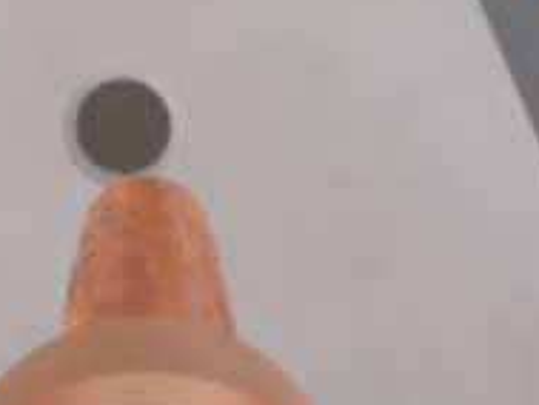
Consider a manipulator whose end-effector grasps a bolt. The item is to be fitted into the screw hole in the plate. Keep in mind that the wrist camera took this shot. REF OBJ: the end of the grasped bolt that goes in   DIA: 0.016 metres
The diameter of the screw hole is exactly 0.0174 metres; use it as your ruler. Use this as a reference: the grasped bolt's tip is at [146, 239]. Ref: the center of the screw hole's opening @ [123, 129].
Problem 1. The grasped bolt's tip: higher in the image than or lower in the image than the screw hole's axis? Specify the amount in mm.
lower, 3.3 mm
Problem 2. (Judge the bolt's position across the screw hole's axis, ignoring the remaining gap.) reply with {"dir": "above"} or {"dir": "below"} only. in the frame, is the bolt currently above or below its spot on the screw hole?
{"dir": "below"}
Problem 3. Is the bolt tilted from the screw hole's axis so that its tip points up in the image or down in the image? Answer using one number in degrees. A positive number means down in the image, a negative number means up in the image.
0
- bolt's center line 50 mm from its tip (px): [146, 364]
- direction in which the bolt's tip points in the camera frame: [0.00, 0.01, 1.00]
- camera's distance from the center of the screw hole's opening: 24.4 cm
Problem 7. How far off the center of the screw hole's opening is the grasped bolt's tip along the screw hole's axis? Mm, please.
Hard to tell from nearly end-on: probably 72 to 97 mm. A side view would settle it.
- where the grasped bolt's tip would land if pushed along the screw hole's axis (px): [146, 147]
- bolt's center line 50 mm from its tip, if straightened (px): [146, 364]
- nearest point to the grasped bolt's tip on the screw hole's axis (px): [112, 211]
